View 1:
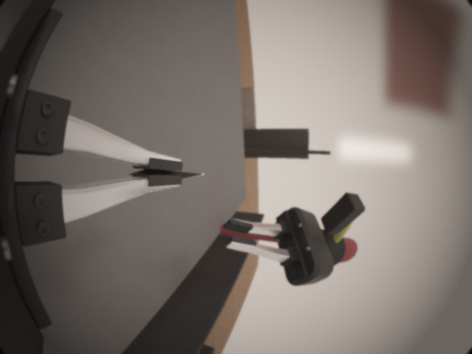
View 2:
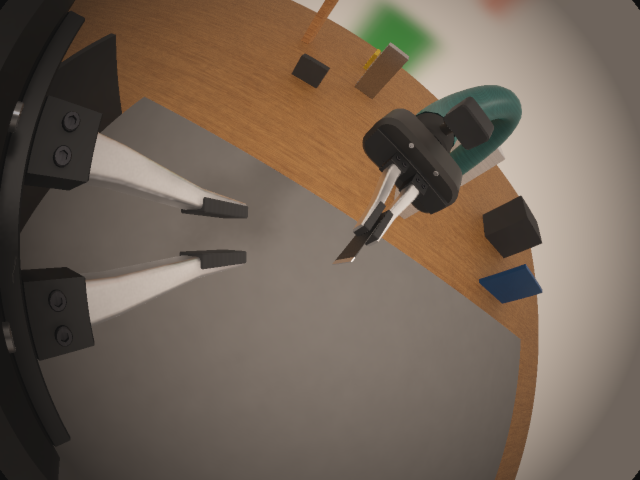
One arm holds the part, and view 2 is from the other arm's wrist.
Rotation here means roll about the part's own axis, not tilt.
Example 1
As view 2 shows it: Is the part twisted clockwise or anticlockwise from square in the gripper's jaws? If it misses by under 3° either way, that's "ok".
clockwise
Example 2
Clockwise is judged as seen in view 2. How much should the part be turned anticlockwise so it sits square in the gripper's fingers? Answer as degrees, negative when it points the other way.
+13
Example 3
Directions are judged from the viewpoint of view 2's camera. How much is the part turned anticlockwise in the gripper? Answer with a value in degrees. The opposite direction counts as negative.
-13
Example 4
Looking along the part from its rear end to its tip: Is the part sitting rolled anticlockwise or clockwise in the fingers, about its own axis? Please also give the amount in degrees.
13° anticlockwise
